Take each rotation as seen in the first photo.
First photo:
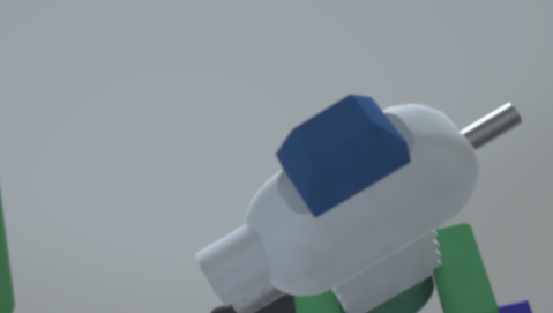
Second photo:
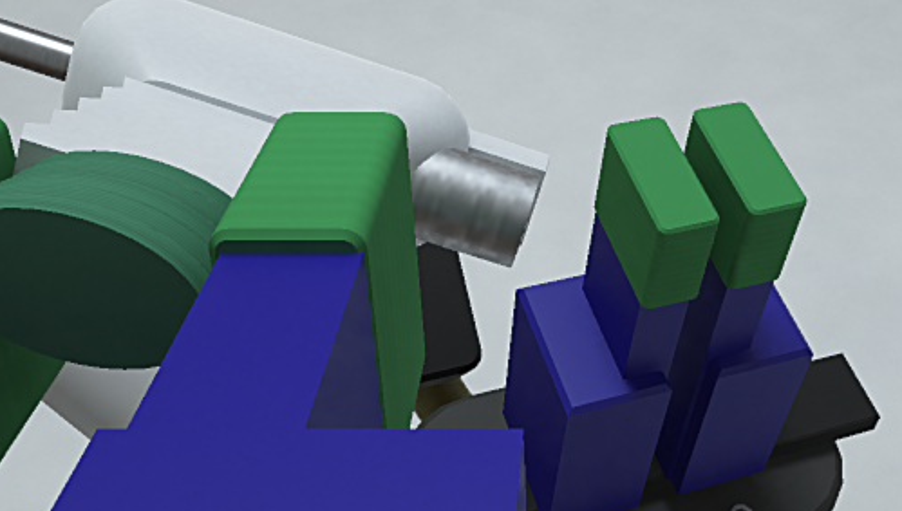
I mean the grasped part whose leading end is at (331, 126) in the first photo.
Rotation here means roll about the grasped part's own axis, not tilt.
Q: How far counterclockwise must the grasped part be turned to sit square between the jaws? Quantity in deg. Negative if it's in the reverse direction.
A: -19

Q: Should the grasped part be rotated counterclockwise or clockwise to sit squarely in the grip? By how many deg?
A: clockwise, 19°
